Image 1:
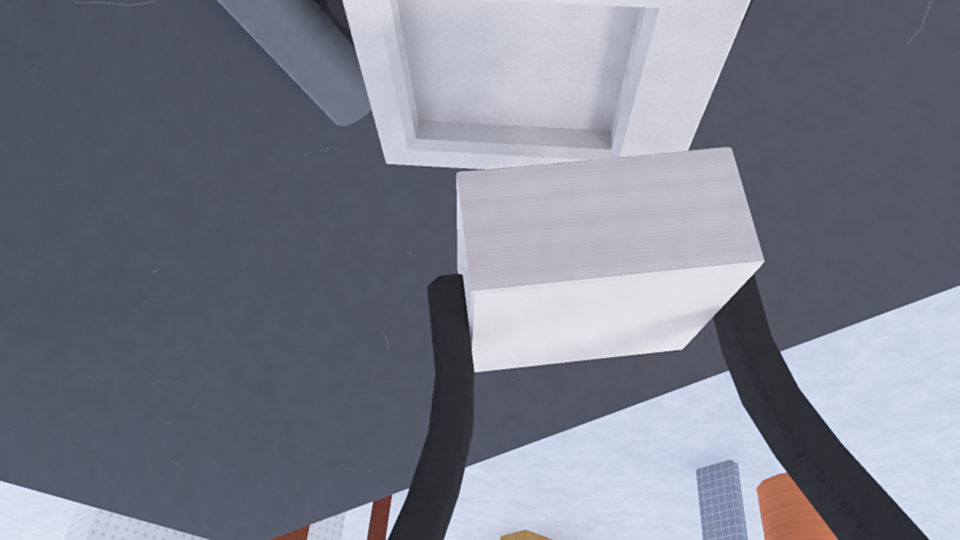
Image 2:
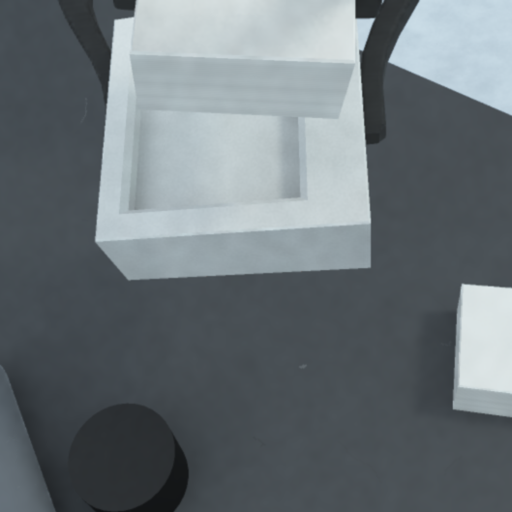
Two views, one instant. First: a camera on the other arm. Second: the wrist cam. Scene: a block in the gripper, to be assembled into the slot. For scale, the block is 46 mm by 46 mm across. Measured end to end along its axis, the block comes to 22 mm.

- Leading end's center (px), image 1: (575, 220)
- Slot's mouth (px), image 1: (513, 90)
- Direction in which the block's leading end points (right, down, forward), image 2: [0.05, 0.36, 0.93]
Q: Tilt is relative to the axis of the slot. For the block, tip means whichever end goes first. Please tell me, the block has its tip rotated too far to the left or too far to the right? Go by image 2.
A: Too far to the left.
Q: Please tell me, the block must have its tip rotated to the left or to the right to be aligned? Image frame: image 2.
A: To the right.
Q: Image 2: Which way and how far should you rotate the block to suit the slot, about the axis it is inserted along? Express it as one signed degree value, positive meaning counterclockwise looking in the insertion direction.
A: +3°
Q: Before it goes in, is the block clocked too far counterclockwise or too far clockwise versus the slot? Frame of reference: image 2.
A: clockwise
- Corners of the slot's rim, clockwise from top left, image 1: (387, 3), (646, 15), (611, 156), (414, 145)
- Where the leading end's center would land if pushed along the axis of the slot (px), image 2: (260, 109)
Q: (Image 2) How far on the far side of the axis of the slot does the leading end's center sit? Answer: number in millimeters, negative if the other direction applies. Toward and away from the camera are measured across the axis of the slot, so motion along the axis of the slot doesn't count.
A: 0.0
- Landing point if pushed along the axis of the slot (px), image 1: (580, 82)
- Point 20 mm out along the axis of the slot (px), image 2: (197, 83)
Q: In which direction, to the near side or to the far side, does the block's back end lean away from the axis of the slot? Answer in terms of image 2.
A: Near side
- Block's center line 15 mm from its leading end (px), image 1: (589, 292)
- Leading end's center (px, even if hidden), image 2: (242, 33)
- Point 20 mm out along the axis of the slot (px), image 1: (507, 169)
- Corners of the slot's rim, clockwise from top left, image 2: (136, 65), (295, 45), (299, 194), (126, 207)
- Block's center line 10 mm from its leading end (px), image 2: (244, 5)
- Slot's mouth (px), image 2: (212, 125)
